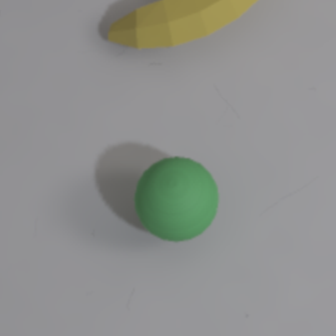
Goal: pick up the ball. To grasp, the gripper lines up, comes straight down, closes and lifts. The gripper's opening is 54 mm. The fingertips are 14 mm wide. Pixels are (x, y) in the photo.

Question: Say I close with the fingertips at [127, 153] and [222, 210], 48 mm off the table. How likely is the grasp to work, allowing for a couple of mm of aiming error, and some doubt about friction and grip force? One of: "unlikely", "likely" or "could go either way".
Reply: unlikely
